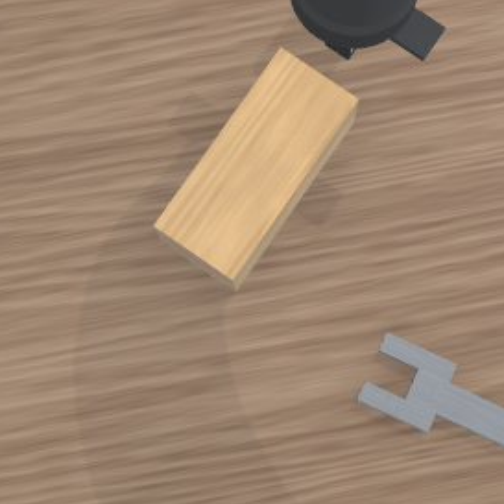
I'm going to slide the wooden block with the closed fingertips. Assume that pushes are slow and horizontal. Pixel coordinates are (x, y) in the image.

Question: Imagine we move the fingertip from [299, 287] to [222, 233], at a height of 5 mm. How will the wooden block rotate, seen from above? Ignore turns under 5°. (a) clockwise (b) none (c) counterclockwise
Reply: a
